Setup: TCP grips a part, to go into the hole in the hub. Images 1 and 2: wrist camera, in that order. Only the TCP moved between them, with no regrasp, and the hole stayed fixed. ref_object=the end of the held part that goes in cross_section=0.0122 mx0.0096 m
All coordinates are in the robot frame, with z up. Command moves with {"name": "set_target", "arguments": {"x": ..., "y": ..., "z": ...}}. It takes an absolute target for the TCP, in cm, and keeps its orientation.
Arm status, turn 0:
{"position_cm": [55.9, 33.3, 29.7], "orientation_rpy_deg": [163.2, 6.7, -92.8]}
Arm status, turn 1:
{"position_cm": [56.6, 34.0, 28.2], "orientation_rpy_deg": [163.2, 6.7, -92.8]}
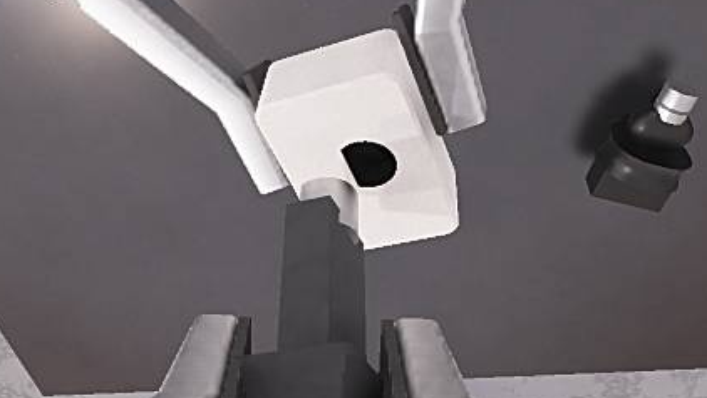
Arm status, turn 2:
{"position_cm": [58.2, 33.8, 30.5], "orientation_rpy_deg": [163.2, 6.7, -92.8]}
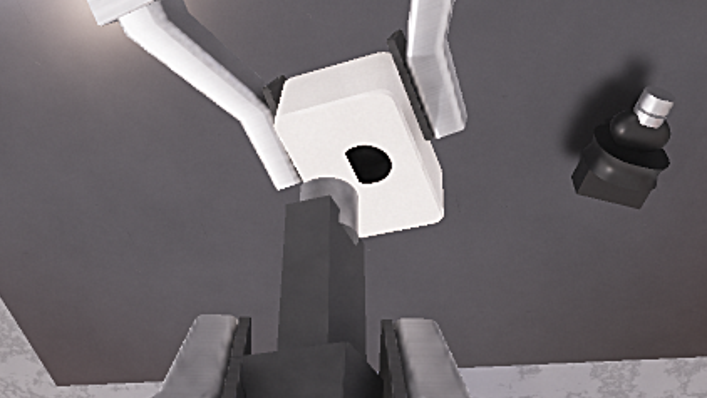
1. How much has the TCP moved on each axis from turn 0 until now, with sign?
[2.3, 0.5, 0.8]

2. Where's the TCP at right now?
[58.2, 33.8, 30.5]
